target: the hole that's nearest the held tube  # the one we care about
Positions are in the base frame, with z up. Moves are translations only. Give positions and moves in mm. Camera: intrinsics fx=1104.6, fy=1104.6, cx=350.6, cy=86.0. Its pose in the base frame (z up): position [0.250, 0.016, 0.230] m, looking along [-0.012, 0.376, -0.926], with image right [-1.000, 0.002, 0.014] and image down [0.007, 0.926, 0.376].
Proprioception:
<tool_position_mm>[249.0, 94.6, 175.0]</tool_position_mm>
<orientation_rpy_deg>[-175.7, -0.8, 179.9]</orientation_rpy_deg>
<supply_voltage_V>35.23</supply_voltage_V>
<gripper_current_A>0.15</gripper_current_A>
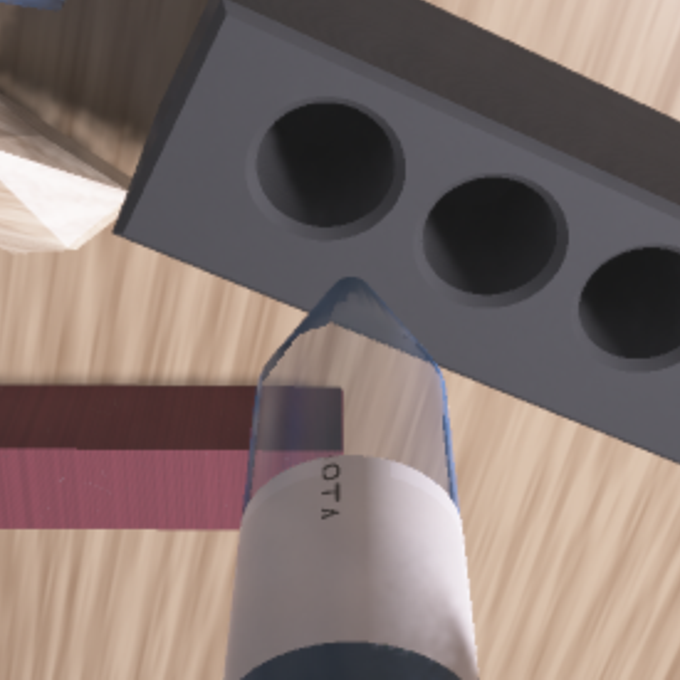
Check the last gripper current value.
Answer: 0.15 A
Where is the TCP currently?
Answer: [249.0, 94.6, 175.0]
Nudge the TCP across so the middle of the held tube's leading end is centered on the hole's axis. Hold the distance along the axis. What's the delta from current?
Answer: [3.5, 5.1, 0.0]
